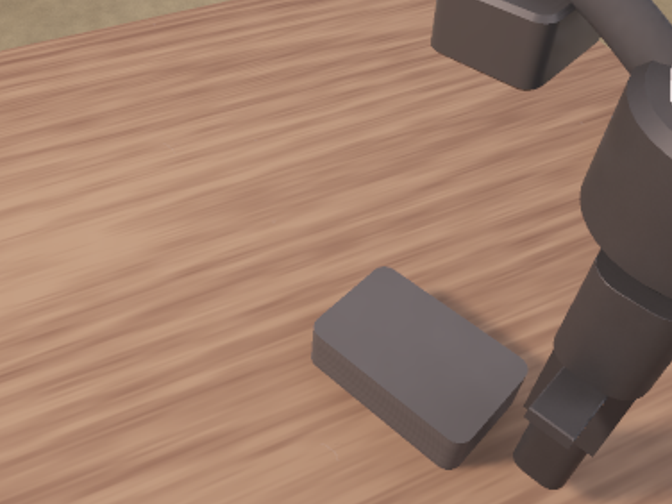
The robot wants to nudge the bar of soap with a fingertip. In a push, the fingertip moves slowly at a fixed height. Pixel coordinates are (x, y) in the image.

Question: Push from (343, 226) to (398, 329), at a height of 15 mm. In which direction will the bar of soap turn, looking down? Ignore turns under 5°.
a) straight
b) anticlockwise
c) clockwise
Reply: a
